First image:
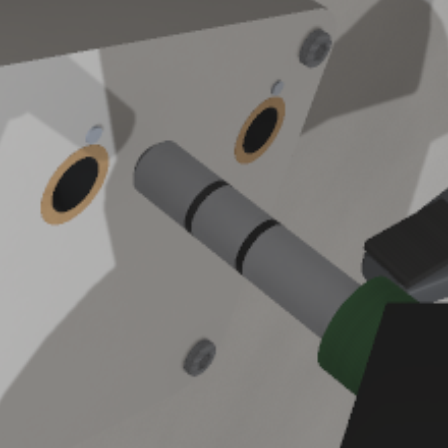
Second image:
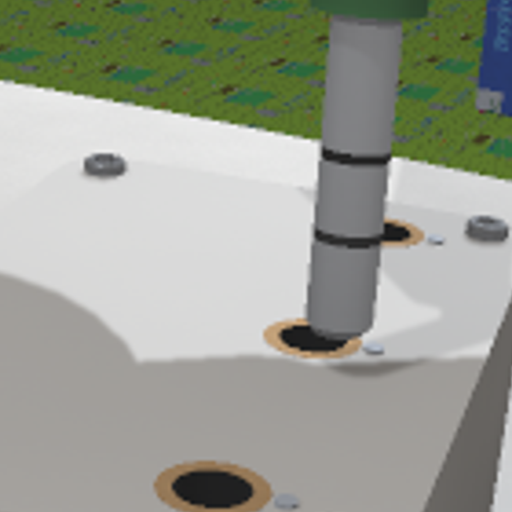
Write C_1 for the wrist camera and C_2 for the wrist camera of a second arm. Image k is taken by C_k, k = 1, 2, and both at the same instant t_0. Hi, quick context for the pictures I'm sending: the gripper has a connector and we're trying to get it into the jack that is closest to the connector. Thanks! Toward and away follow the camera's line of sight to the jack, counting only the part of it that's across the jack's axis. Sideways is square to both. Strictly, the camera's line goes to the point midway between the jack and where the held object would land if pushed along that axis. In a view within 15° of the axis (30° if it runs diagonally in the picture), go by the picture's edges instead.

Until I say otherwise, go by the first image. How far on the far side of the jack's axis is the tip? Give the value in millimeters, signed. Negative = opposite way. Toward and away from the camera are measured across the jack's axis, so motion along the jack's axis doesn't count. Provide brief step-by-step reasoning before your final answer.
The first image: tip at [150, 161], jack at [75, 184]
The second image: tip at [338, 331], jack at [312, 338]
Let g be the gap along the axis, d the offset away from the first image's camera, and s the offset downward in the first image
s ≈ -6.3 mm
In the first image it looks 4.9 mm out along the axis: 0.86 g + 0.52 d + 0.01 s = 4.9
In the second image it looks 0.9 mm out along the axis: 0.92 g - 0.29 d + 0.27 s = 0.9
Solving: g = 3.8 mm, d = 3.2 mm
Answer: +3.2
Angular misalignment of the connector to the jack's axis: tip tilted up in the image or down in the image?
Up
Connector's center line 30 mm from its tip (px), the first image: [355, 322]
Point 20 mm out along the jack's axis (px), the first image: [216, 284]
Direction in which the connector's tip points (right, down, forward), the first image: [-0.76, -0.43, 0.49]
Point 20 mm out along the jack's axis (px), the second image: [331, 141]
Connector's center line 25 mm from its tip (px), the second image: [363, 65]
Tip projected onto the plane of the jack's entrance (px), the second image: [334, 369]
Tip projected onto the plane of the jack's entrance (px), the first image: [124, 144]
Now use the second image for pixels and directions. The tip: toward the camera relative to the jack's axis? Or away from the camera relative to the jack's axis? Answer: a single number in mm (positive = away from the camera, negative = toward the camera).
-6.7
